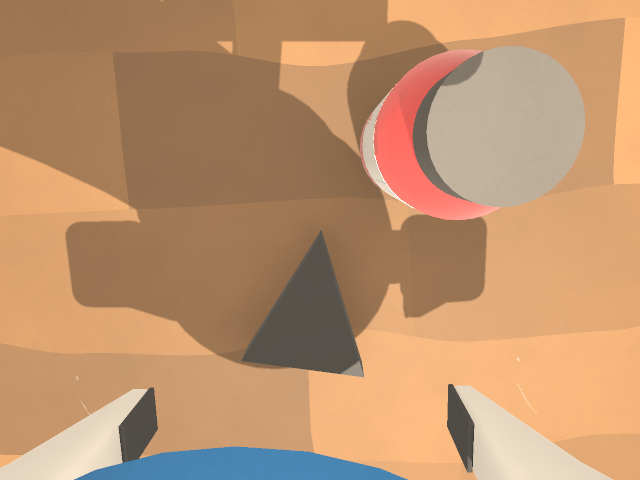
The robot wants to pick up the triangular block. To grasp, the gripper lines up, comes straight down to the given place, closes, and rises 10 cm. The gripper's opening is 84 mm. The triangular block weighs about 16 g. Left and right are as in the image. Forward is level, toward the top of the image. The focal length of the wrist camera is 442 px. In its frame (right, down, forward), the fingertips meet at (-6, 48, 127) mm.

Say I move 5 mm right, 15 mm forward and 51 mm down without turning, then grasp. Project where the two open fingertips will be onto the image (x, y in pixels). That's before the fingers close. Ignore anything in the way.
(216, 303) and (429, 300)

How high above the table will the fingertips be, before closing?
5 mm

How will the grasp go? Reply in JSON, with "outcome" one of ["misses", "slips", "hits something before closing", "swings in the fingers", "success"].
{"outcome": "success"}
